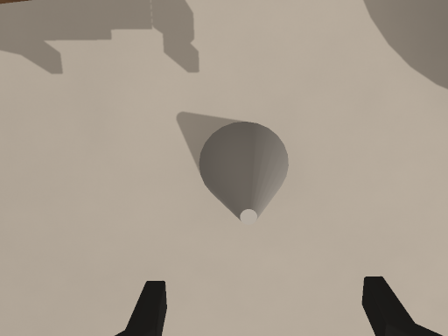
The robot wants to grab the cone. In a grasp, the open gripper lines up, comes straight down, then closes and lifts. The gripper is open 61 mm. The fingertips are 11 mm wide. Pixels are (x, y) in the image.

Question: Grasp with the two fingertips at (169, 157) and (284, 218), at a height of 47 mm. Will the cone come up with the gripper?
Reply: Yes
